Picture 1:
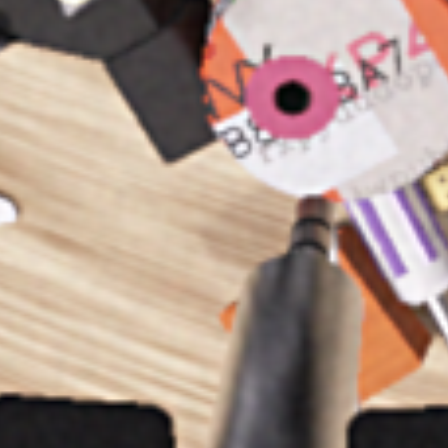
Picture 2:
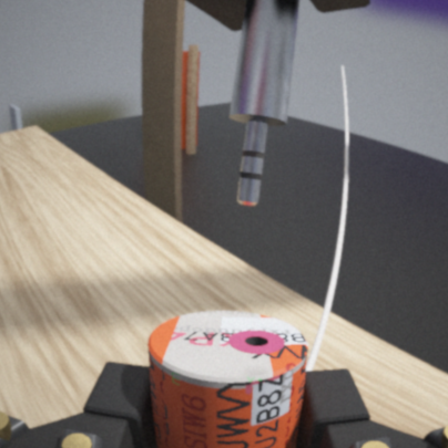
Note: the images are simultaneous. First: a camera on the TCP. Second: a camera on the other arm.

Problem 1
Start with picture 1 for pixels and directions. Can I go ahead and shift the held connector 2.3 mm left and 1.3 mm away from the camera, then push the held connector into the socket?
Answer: No. Tilt the held connector's back end 4.9° right, pivoting on its tip. Then make that move, and slide it straight in.

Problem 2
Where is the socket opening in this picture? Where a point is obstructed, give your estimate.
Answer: (292, 98)

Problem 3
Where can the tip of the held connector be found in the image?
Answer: (315, 207)

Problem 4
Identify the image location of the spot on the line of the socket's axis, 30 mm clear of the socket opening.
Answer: (288, 255)

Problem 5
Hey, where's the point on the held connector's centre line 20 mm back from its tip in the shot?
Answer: (293, 351)

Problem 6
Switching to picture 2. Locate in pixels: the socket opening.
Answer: (256, 341)

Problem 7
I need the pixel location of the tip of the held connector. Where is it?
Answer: (247, 204)

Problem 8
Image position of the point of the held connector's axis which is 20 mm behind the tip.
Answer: (262, 86)

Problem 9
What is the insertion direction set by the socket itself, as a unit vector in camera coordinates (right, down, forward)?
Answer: [-0.04, 1.00, 0.04]

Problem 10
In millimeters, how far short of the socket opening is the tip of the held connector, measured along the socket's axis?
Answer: 24.3 mm

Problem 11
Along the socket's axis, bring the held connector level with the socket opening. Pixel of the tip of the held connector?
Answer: (241, 341)

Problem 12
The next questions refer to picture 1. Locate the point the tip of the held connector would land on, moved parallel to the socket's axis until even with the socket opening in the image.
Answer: (314, 87)
